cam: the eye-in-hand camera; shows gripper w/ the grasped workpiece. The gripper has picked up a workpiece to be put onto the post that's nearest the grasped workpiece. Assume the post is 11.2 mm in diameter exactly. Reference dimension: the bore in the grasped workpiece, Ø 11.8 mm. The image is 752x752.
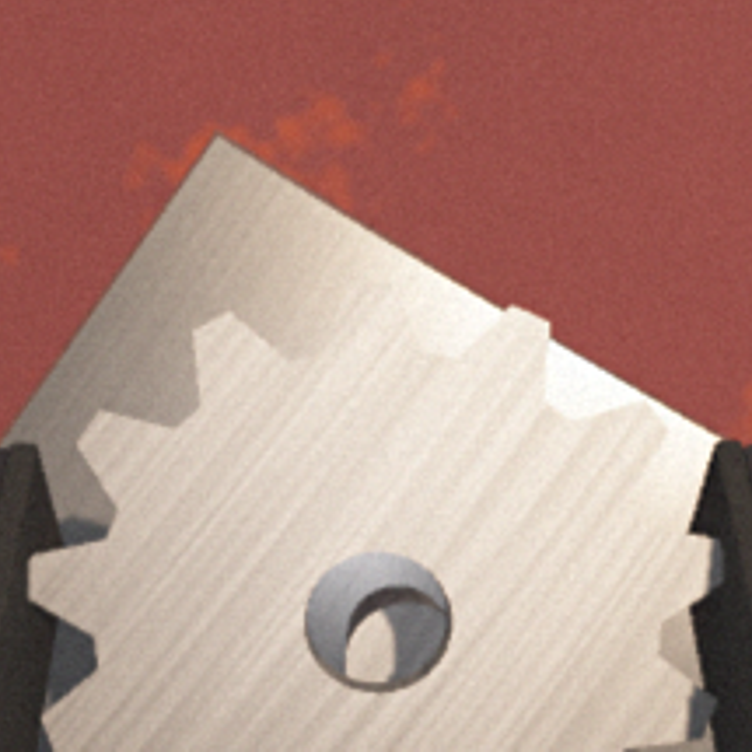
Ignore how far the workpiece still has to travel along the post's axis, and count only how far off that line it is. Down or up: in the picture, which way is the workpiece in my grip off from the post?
up

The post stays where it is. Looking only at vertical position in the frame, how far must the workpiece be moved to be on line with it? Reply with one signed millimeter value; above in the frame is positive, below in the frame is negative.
-5 mm

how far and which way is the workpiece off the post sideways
3 mm left
